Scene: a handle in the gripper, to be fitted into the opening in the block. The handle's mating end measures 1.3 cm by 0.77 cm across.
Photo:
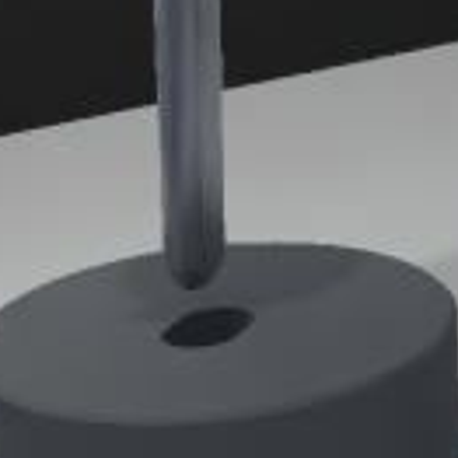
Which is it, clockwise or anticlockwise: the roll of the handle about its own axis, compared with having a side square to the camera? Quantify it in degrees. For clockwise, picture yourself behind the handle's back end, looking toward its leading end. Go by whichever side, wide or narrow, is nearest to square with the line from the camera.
Clockwise, 28.1°
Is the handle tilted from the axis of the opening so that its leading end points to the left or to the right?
Left
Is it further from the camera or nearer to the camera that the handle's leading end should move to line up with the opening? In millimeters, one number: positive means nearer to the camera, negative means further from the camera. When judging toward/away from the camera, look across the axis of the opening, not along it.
8
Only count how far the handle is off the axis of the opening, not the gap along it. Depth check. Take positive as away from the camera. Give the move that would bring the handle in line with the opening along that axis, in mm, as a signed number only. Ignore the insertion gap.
-8
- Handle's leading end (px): (195,281)
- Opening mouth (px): (208,327)
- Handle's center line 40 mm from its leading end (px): (188,42)
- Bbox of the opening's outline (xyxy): [161, 307, 254, 347]
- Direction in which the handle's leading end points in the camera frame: [-0.01, 0.90, 0.43]
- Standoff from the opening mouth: 5 mm
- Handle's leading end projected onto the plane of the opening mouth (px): (198,310)
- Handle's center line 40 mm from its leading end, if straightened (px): (168,40)
